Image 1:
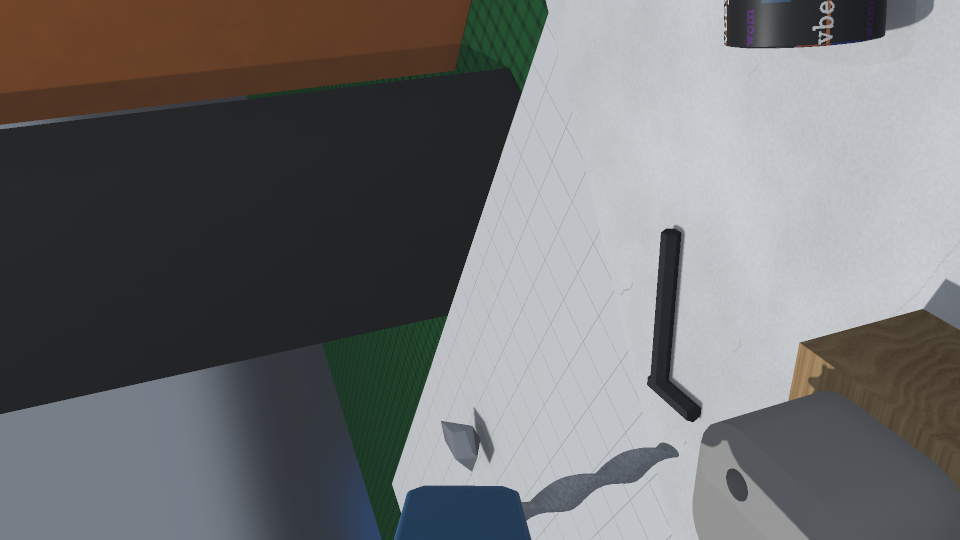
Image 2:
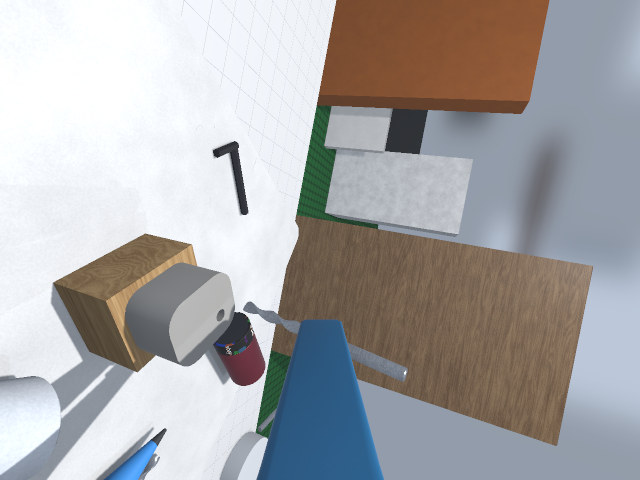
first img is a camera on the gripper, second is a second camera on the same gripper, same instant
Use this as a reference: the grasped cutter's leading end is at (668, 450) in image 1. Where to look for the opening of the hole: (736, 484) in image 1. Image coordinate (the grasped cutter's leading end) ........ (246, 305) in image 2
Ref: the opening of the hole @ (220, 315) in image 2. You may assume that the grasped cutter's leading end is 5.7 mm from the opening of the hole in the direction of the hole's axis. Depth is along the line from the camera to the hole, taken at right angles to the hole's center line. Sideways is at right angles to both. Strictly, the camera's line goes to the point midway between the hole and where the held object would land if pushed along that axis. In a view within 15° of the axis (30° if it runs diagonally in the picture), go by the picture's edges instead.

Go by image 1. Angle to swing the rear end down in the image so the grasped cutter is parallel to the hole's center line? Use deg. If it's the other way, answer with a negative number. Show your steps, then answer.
Leading end at (668, 450)
20 mm back along its center line: (566, 494)
If it were straight, that would be at (556, 484)
The difference has a component of 12.5 px down in the image
At about 6.91 px/mm, that's 12.5 / 6.91 = 1.8 mm
Its rear end leans asin(1.8 / 20) = 5° that way, so its leading end points up in the image
Final answer: -5
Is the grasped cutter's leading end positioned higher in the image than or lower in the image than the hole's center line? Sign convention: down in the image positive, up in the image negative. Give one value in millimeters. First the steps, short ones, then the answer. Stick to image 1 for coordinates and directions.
Leading end at (668, 450), hole at (736, 484)
Gap along the axis ≈ 5.7 mm
Pushed straight in, it lands at (698, 440)
Its miss has a component of 53.6 px up in the image
Scale that way ≈ 6.66 px/mm
Offset = 53.6 / 6.66 = 8.0 mm
Final answer: -8.0
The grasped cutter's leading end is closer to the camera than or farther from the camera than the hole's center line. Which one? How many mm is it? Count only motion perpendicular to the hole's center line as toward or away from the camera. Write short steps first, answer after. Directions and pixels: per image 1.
Image 1: leading end at (668, 450), hole at (736, 484)
Image 2: leading end at (246, 305), hole at (220, 315)
Let g be the gap along the axis, d the offset away from image 1's camera, and s the offset downward in image 1
s ≈ -8.0 mm
In image 1 it looks 7.8 mm out along the axis: 0.85 g + 0.53 d + 0.02 s = 7.8
In image 2 it looks -7.0 mm across the axis (down is positive): -0.99 d + 0.13 s = -7.0
Solving: g = 5.6 mm, d = 6.0 mm
Final answer: Farther, 6.0 mm
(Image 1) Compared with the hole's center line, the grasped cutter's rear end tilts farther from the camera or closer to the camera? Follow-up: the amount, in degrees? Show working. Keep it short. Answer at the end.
Leading end at (668, 450)
20 mm back along its center line: (566, 494)
If it were straight, that would be at (556, 484)
The difference has a component of 4.8 px closer to the camera
At about 2.5 px/mm, that's 4.8 / 2.5 = 1.9 mm
Its rear end leans asin(1.9 / 20) = 5° that way, so its leading end points farther from the camera
Final answer: Closer, 5°
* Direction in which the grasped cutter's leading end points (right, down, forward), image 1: [0.86, -0.24, 0.45]
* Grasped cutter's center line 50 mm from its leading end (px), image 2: (350, 351)
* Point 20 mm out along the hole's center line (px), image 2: (262, 328)
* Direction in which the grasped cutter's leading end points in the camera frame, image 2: [-0.87, -0.25, 0.43]
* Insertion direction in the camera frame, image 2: [-0.93, -0.18, 0.33]
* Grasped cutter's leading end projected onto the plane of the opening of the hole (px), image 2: (235, 302)
